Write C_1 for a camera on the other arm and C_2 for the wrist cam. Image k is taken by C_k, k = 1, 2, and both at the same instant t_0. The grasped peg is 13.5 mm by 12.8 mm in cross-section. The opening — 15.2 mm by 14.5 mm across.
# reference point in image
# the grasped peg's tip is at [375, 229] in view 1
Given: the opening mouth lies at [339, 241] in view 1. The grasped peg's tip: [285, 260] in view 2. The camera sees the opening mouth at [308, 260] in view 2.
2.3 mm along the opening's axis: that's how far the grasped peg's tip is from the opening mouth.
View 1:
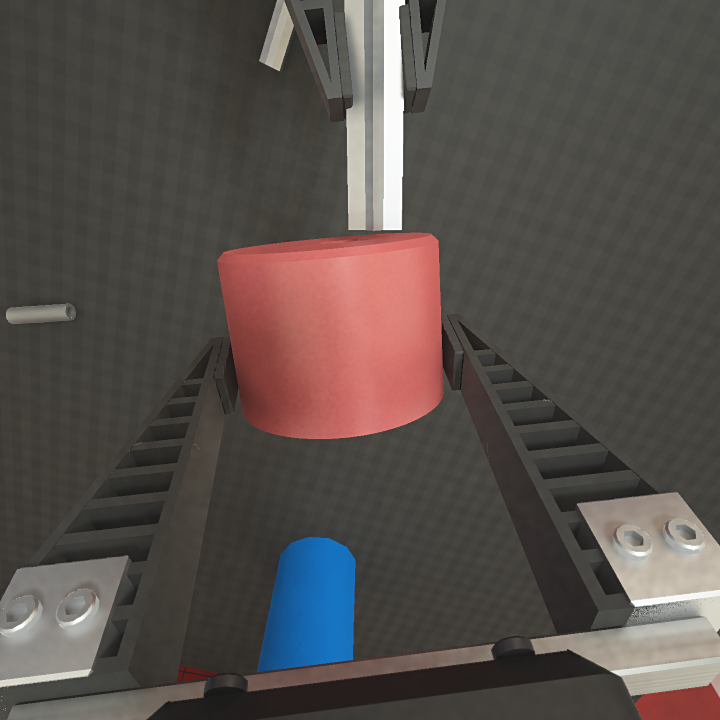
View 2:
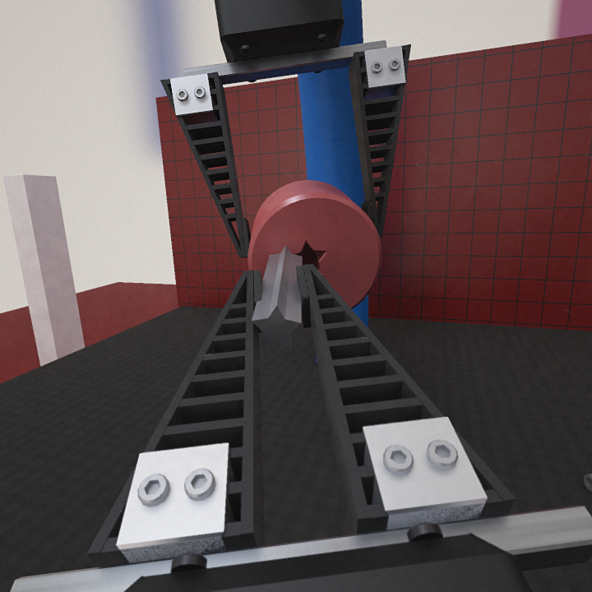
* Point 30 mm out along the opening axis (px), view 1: [327, 115]
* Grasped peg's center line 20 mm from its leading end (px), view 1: [375, 145]
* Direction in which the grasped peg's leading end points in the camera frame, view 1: [0.01, 0.95, 0.30]
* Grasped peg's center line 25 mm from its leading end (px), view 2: [282, 282]
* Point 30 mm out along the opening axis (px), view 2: [315, 286]
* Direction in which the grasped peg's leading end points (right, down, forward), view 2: [0.02, -0.39, 0.92]
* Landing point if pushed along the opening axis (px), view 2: [285, 259]
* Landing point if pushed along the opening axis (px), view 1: [376, 238]
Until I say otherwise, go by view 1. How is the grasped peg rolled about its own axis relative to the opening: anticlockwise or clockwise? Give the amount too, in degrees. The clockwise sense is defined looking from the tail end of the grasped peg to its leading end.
10° clockwise
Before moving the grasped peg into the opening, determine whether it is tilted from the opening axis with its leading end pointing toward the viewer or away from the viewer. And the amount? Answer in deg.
1° away
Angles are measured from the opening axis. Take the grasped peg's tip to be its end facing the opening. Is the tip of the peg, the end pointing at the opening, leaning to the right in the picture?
No
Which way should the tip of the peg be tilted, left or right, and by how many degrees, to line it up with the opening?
Right, 4 degrees
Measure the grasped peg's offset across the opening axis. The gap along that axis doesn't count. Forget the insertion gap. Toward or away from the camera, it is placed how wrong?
Too much toward the camera
